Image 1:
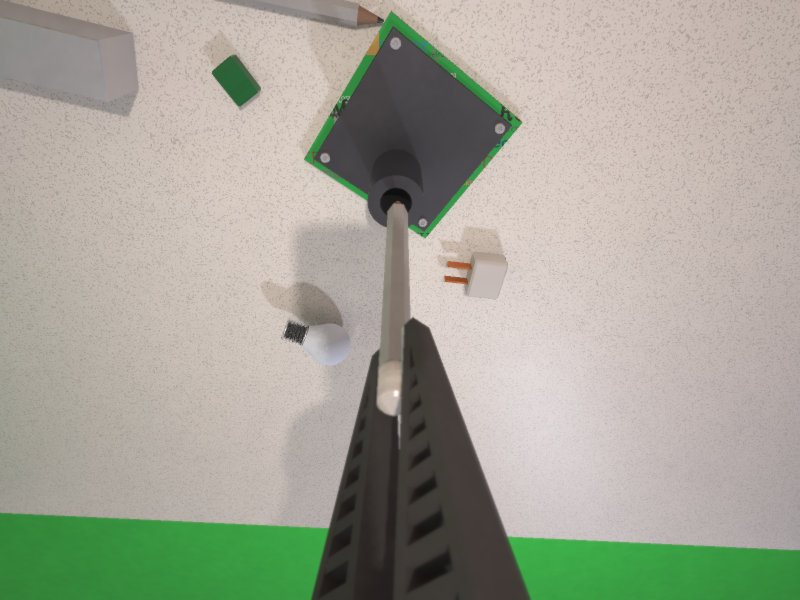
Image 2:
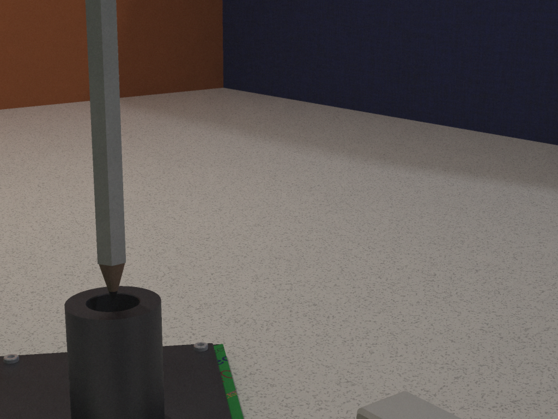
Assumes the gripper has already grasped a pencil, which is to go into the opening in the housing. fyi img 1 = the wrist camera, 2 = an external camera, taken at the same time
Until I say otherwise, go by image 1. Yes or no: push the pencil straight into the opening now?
Yes. It's lined up and straight, so push it straight in.
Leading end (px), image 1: [397, 201]
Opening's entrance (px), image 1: [396, 203]
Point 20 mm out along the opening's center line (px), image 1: [395, 219]
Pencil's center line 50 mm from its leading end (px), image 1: [397, 246]
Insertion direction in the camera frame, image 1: [0.00, -0.59, 0.81]
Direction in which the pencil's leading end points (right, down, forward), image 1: [0.00, -0.59, 0.80]
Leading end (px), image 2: [113, 299]
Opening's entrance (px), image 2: [113, 302]
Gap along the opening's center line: 0.2 mm
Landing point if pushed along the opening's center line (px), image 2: [113, 300]
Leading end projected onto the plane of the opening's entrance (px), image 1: [397, 201]
